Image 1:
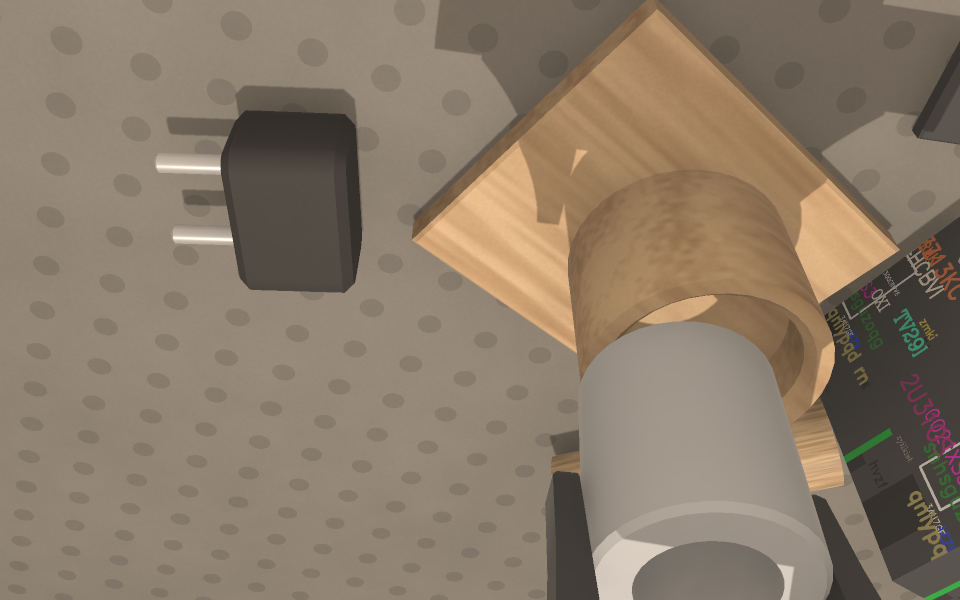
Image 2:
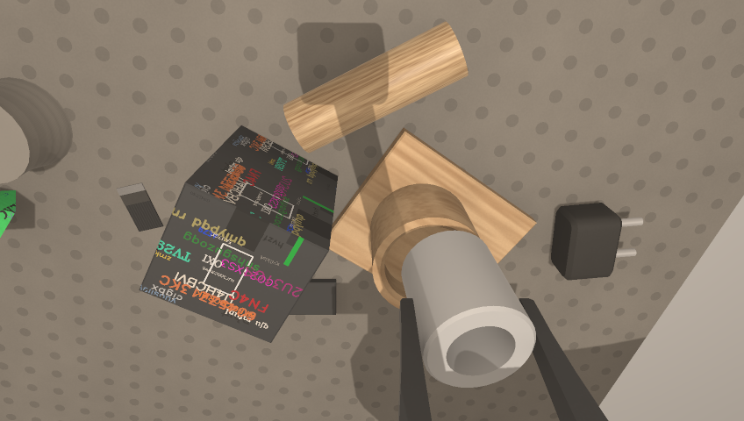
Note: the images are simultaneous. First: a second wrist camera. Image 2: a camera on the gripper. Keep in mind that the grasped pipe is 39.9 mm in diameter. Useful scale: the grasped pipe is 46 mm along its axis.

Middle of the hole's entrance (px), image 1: (706, 375)
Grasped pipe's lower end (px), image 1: (676, 398)
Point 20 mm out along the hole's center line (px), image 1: (726, 451)
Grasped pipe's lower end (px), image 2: (446, 268)
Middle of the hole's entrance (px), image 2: (429, 268)
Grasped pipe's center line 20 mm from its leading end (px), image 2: (459, 300)
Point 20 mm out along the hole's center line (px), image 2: (437, 296)
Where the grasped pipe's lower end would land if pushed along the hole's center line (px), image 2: (444, 263)
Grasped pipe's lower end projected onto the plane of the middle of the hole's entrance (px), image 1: (672, 382)
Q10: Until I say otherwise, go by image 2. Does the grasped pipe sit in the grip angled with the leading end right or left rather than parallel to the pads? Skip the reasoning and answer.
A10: Left
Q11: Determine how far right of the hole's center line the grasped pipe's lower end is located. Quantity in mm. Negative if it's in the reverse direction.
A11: 7.0
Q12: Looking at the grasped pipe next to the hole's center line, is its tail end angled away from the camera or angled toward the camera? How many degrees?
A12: Away, 6°
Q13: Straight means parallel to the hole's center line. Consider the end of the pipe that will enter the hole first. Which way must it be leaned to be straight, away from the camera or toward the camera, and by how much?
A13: Away from the camera, 6°
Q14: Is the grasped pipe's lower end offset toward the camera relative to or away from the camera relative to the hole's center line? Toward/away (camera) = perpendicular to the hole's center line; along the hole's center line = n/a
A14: Toward
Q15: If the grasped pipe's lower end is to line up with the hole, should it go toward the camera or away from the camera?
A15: Away
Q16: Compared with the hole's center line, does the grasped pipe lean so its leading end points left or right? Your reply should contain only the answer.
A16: Left
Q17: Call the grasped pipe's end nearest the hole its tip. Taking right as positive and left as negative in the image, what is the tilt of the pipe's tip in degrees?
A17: -3°
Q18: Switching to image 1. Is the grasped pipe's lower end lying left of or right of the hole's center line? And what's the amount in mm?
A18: Left, 7.0 mm
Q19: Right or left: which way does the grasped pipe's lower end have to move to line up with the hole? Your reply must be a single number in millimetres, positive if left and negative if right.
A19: -7.0
